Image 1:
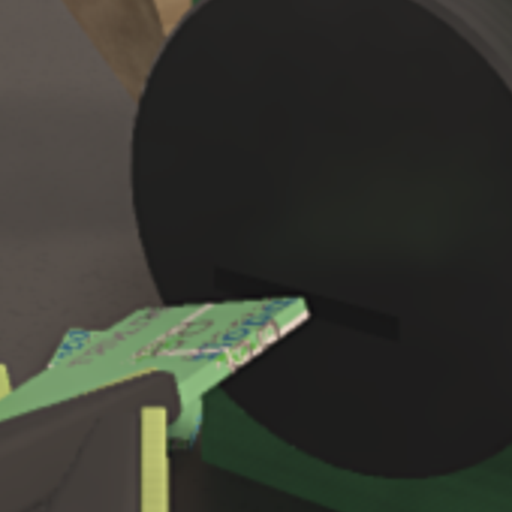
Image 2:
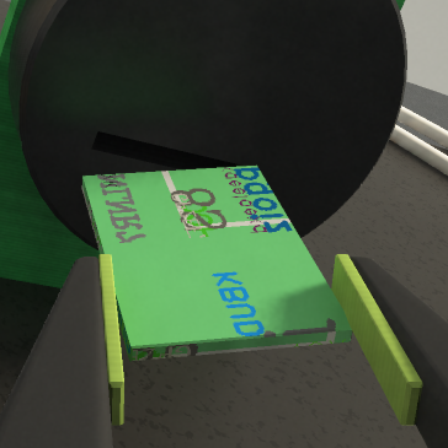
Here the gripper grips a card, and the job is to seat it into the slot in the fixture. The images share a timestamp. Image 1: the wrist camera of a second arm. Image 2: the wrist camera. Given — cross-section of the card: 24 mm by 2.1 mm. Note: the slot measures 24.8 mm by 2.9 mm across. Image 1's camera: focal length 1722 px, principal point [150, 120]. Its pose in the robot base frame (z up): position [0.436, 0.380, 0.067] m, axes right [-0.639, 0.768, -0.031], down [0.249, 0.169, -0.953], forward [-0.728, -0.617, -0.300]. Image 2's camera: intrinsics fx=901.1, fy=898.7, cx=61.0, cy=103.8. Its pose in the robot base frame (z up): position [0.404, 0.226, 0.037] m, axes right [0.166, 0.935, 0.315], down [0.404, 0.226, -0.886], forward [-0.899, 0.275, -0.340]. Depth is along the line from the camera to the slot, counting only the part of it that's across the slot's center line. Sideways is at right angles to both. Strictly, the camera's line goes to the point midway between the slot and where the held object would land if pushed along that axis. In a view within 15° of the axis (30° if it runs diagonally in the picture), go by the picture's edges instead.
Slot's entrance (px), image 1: [302, 302]
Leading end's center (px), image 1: [221, 312]
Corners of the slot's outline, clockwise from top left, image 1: [213, 265], [399, 317], [399, 343], [214, 289]
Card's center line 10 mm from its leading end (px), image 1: [162, 351]
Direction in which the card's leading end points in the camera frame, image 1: [0.63, -0.33, 0.70]
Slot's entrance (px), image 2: [173, 158]
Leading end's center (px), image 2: [169, 176]
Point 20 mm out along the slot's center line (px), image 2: [217, 230]
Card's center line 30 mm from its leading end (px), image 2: [237, 331]
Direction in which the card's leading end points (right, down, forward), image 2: [-0.14, -0.48, 0.87]
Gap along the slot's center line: 9.6 mm
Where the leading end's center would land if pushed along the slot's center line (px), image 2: [151, 144]
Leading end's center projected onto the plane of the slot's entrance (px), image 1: [273, 283]
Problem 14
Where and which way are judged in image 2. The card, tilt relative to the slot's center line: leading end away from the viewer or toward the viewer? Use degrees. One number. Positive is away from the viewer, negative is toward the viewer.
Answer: -3.4
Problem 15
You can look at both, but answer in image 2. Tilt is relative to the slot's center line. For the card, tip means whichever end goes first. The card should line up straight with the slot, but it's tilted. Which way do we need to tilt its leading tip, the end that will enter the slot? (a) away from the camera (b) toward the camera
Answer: a
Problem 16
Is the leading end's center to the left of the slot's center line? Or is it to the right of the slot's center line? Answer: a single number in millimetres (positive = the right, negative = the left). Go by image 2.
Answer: -1.7
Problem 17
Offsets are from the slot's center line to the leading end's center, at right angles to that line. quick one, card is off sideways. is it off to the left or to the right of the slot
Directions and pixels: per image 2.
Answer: to the left
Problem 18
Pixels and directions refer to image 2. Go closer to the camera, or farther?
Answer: Farther.
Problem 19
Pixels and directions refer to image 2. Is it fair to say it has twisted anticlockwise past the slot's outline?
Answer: Yes
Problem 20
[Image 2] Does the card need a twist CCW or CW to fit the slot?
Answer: It needs an 18.3° twist CW.
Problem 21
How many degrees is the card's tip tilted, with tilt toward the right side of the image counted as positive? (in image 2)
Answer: 3.9°
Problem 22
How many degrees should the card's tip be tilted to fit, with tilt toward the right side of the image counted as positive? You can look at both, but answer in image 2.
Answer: -3.9°
